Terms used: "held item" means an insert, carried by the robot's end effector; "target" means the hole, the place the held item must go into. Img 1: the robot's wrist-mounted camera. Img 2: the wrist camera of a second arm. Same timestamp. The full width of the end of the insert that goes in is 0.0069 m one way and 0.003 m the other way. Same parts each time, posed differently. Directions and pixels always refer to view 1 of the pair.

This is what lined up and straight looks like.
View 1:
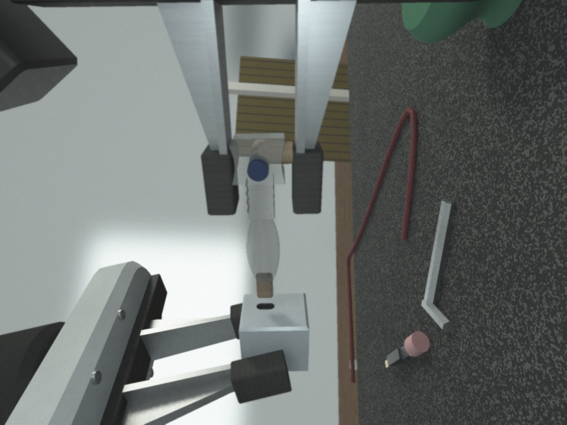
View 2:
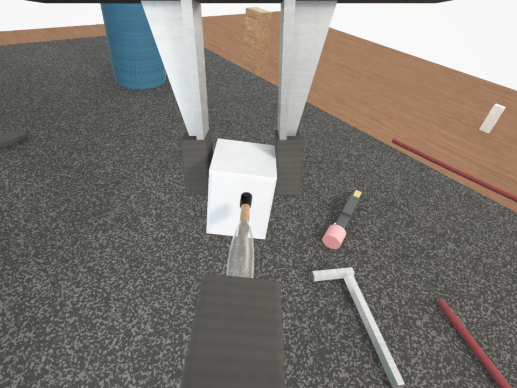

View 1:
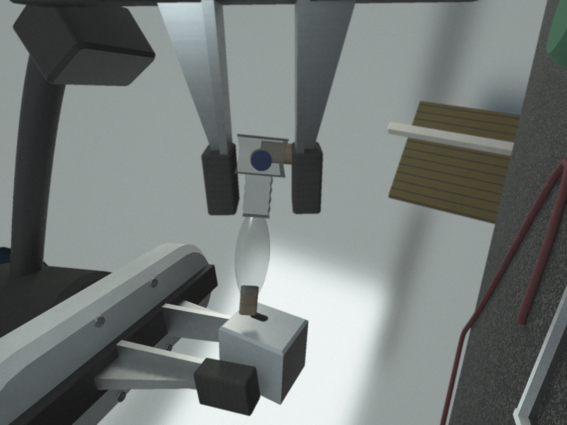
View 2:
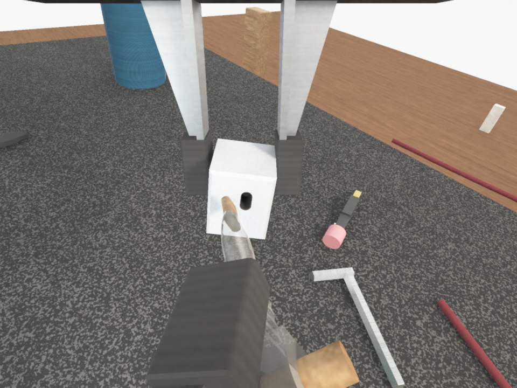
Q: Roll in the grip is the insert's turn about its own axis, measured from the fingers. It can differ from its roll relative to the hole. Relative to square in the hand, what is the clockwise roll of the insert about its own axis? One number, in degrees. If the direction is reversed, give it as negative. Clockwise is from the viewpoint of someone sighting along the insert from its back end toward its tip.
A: -6

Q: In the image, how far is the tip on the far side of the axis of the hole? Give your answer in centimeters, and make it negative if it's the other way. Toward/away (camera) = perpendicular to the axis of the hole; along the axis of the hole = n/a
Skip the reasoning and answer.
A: -0.4

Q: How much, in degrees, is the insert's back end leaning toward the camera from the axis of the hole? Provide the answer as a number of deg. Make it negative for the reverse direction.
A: -12

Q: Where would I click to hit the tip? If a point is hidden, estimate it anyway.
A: [247, 313]

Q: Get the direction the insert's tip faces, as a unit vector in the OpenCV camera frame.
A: [-0.09, 0.98, 0.15]

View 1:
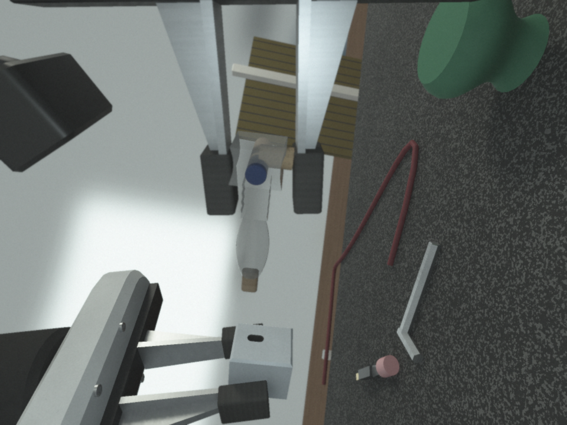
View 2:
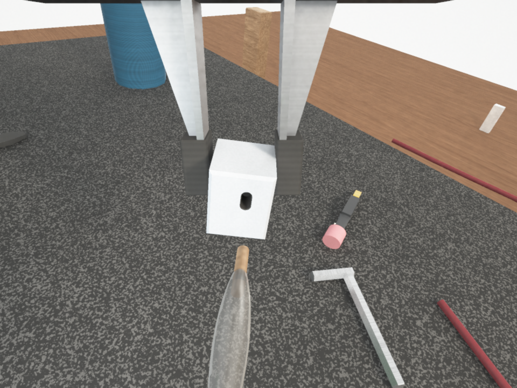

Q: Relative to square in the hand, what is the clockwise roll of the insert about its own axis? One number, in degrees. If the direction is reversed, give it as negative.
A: 3

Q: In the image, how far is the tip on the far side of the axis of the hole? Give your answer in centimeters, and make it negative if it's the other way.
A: 0.0

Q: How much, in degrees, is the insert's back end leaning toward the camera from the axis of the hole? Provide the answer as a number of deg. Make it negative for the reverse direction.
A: 2

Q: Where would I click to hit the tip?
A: [249, 289]

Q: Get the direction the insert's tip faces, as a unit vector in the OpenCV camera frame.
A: [-0.11, 0.85, 0.52]

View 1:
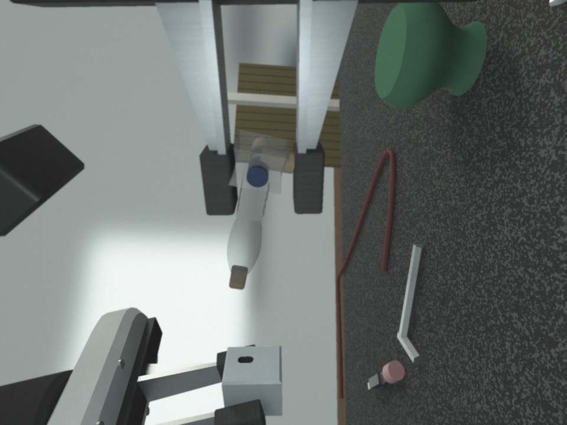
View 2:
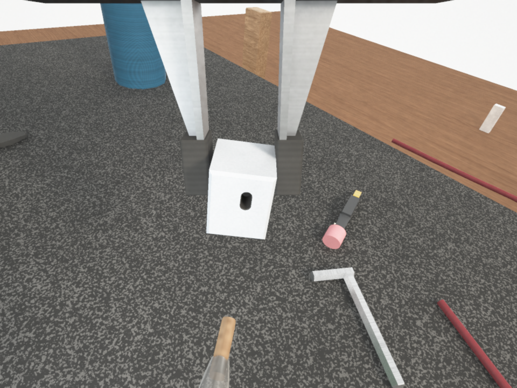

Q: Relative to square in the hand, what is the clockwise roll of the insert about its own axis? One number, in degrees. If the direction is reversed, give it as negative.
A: 1

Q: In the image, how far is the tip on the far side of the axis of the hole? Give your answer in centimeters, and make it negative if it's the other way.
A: -0.1

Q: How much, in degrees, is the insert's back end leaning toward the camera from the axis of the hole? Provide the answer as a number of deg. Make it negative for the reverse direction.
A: 9

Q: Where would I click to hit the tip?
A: [236, 286]

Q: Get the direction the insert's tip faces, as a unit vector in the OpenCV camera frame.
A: [-0.20, 0.82, 0.54]

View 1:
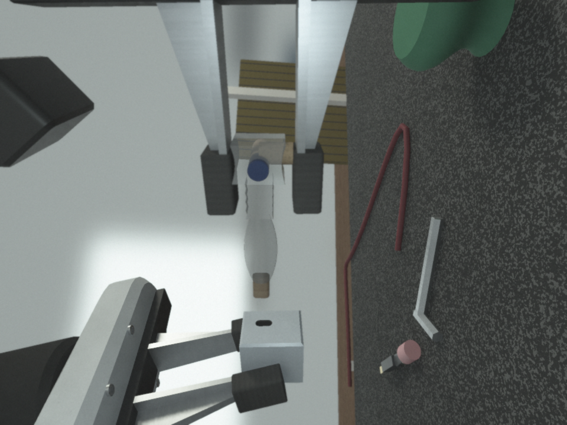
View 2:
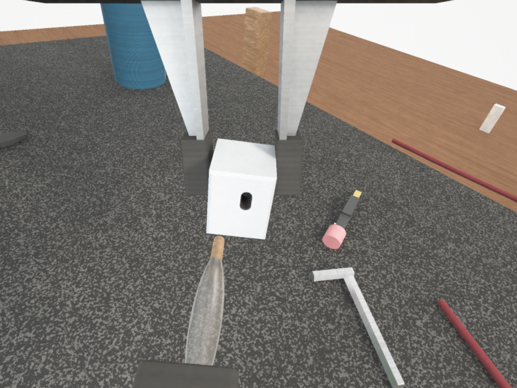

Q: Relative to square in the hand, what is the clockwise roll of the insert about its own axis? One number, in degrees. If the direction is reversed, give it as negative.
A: 0

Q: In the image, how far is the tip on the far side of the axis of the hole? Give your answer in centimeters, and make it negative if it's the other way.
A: -0.7

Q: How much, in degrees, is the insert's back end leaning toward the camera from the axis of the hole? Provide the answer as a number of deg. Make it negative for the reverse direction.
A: 0

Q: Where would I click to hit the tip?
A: [261, 295]

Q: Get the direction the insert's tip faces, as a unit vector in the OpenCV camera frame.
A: [-0.02, 0.89, 0.45]
